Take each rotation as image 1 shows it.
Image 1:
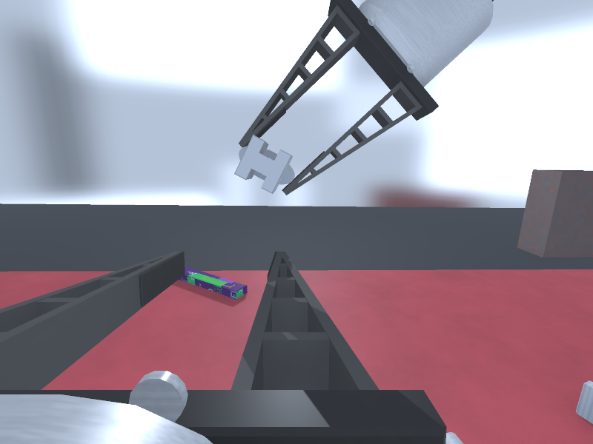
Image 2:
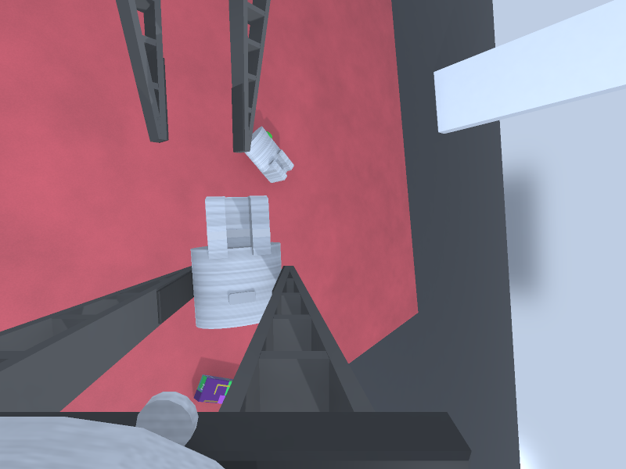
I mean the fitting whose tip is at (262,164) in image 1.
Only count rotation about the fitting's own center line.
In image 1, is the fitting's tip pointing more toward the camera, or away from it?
toward
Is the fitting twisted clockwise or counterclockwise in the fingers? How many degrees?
19.5° counterclockwise
